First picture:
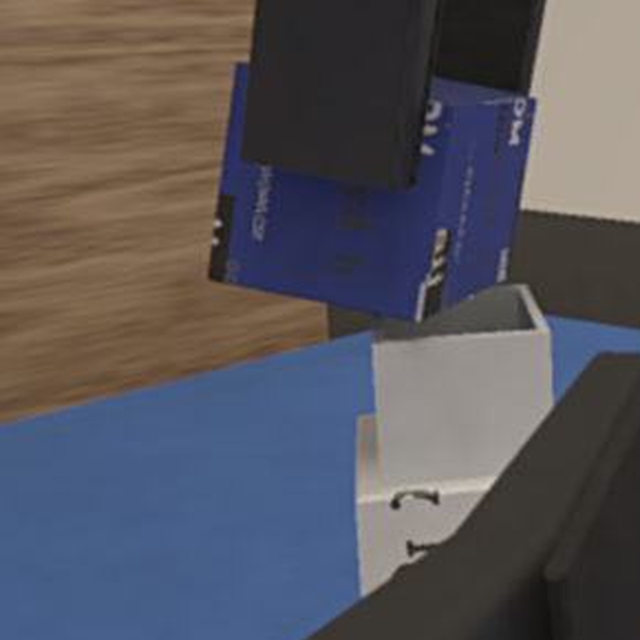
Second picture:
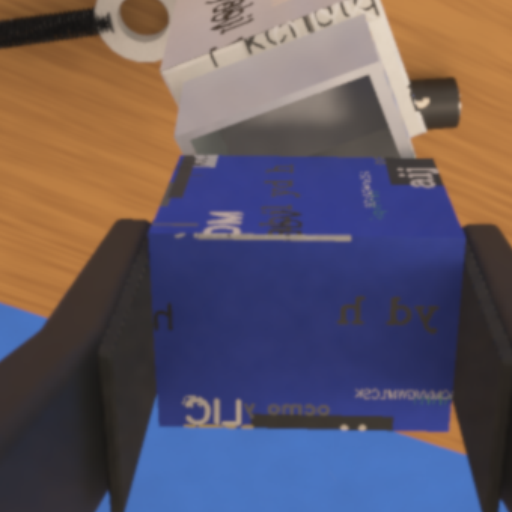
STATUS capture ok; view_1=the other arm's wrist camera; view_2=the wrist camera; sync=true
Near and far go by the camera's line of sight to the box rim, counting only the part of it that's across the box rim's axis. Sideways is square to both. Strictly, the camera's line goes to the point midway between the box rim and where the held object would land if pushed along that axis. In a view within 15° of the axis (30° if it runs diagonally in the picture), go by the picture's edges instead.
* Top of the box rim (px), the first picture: (456,311)
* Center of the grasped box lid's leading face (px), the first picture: (371,279)
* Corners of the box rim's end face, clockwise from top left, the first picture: (371,292), (525,284), (550,332), (372,344)
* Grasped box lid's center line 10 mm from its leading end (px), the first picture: (383,201)
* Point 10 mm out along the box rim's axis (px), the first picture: (452,233)
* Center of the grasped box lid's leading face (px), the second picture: (305,240)
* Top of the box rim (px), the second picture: (301,161)
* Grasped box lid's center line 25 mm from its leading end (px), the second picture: (304,336)
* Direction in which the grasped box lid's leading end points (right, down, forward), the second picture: [0.02, -0.34, 0.94]
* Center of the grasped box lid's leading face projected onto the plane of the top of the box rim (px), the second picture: (303,223)
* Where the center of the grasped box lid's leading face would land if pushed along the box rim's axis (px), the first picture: (373,310)

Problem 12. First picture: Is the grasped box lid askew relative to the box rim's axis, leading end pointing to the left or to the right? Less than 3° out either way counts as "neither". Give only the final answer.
Left

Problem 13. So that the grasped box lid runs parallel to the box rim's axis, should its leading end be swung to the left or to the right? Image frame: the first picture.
Right

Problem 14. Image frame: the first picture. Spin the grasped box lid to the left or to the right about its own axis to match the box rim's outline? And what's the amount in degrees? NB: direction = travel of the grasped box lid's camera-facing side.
Right, 22°
